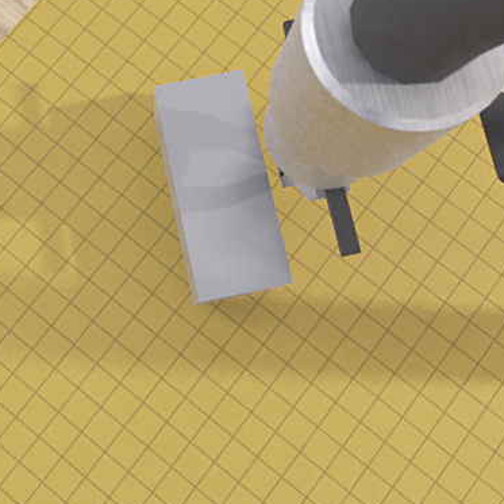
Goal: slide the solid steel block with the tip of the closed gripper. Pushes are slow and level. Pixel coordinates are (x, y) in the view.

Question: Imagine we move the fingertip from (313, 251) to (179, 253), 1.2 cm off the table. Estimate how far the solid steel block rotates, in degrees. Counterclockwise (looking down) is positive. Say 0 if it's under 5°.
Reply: -44
